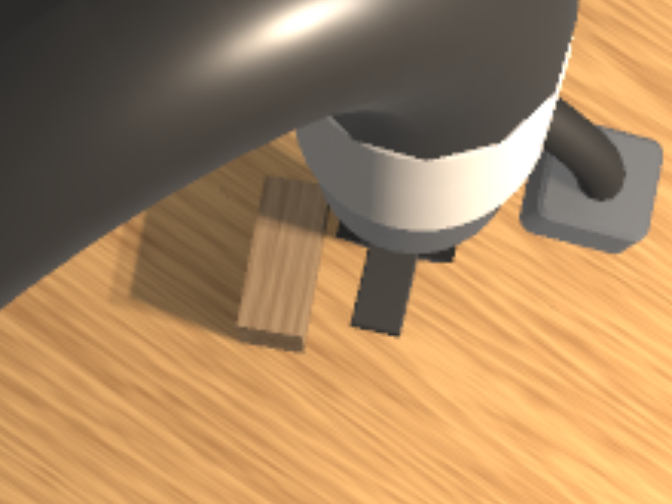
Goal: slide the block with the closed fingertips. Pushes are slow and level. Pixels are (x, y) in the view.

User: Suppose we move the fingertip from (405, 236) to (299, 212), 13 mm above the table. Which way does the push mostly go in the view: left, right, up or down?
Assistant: left

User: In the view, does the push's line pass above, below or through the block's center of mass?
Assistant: Above it

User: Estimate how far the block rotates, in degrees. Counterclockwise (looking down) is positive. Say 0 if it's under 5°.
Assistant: 30
